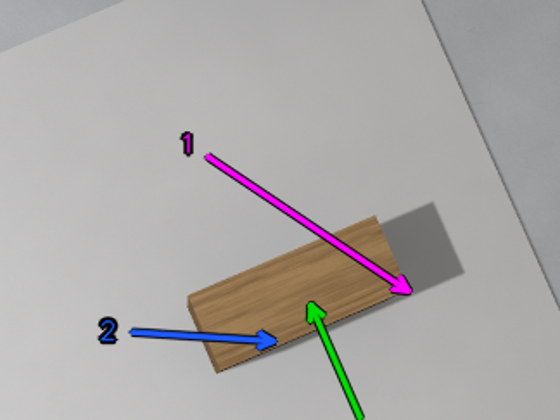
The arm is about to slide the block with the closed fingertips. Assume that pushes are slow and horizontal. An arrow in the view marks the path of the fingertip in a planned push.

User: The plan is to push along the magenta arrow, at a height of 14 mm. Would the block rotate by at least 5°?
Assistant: Yes
